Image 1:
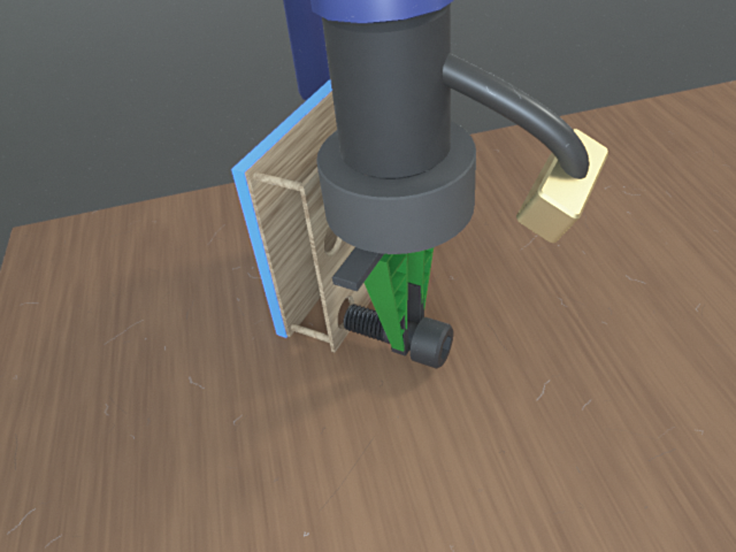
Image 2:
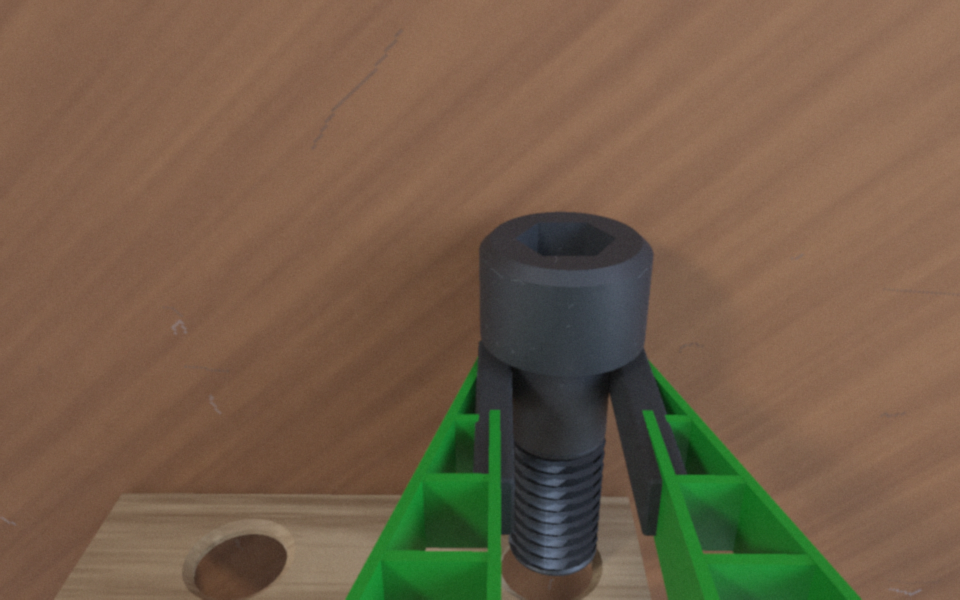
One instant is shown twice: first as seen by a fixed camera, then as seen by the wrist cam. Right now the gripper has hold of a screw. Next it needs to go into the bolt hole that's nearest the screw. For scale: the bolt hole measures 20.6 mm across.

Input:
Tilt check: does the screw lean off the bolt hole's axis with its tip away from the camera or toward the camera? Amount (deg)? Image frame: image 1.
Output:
0°

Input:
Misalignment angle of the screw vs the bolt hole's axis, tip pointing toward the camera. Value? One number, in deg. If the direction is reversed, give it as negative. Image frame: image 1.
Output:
0
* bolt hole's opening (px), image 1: x=345, y=312
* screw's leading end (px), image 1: x=349, y=316
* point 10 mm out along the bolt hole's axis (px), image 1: x=358, y=316
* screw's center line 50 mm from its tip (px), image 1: x=414, y=337
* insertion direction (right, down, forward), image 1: [-0.89, -0.26, 0.39]
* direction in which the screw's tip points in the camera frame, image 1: [-0.89, -0.26, 0.39]
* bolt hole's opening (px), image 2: x=546, y=561
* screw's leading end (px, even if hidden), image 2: x=552, y=543
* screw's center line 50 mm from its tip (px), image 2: x=560, y=349
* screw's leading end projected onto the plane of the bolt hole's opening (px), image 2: x=552, y=555
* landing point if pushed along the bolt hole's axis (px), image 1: x=345, y=315

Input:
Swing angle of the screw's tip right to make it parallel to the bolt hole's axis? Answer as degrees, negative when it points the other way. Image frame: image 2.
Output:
0

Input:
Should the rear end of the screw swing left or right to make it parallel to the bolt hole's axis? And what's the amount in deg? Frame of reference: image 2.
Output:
0°
